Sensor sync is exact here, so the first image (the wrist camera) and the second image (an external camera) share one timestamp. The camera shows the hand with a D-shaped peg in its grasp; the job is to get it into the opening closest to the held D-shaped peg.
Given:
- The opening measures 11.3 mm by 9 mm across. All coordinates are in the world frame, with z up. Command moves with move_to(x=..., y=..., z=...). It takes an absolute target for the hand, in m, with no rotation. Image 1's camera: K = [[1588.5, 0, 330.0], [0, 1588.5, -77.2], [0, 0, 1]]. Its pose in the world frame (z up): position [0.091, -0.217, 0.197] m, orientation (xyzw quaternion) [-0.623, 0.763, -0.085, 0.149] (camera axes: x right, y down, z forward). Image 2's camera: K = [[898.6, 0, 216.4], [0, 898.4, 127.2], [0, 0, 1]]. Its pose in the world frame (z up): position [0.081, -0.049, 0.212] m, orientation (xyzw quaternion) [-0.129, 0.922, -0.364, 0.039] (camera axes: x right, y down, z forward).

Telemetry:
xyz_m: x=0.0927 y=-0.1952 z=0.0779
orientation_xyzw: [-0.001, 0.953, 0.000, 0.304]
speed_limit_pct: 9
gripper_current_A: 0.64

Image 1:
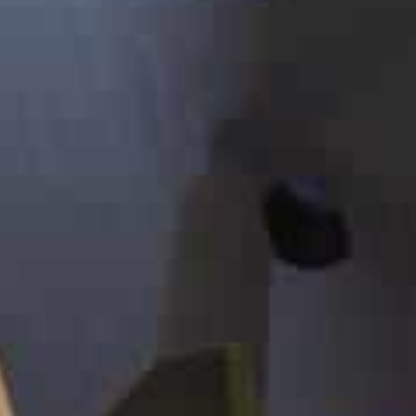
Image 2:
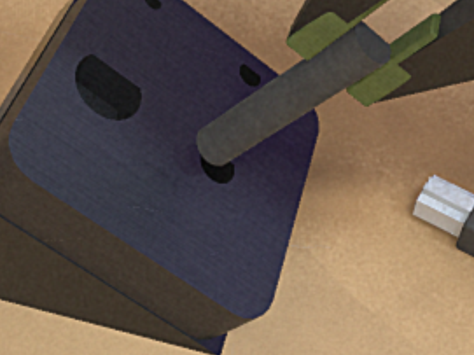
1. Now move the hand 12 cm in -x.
move_to(x=-0.0273, y=-0.1952, z=0.0779)
